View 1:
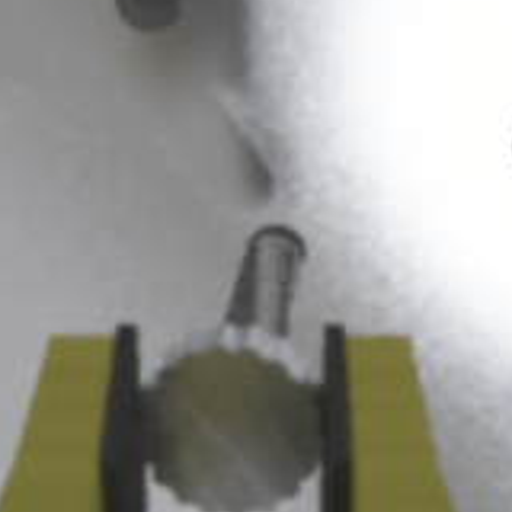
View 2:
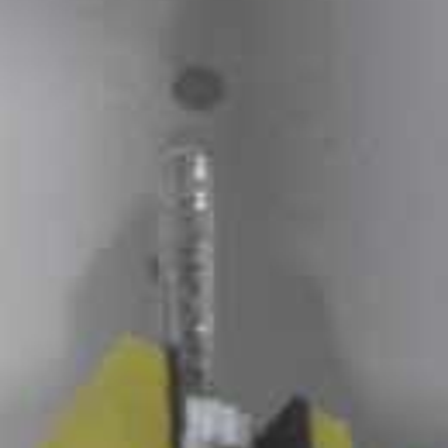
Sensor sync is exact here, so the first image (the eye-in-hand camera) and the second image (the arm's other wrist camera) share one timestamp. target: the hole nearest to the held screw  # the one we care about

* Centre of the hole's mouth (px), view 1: (276, 252)
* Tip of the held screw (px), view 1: (272, 264)
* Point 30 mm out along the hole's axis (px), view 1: (277, 454)
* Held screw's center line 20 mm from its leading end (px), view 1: (248, 356)
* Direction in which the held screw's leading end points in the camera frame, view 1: [0.09, -0.45, 0.89]
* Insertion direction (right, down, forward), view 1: [0.00, -0.60, 0.80]
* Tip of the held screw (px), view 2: (186, 163)
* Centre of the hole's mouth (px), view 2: (198, 89)
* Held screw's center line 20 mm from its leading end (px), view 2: (186, 341)
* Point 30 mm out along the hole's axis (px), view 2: (204, 312)
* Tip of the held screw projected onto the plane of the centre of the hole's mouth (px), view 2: (185, 112)
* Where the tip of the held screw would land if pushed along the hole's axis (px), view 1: (272, 220)
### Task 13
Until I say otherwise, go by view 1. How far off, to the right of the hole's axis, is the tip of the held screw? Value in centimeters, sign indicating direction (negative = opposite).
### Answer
-0.03
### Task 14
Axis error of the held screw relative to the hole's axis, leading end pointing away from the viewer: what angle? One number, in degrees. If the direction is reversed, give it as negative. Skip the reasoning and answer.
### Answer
10
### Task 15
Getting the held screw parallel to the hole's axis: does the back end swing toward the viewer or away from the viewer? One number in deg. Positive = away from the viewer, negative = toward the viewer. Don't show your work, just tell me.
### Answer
10
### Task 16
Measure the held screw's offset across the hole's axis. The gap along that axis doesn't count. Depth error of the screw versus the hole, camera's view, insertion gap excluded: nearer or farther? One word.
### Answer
nearer
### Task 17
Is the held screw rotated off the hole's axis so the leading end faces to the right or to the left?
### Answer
Right
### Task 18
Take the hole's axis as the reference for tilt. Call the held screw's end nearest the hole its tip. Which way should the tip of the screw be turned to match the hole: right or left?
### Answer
Left
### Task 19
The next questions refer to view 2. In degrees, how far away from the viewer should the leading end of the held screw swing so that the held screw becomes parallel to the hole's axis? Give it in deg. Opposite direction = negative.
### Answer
11
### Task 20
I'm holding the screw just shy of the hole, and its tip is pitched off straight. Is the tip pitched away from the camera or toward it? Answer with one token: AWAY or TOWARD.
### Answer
TOWARD
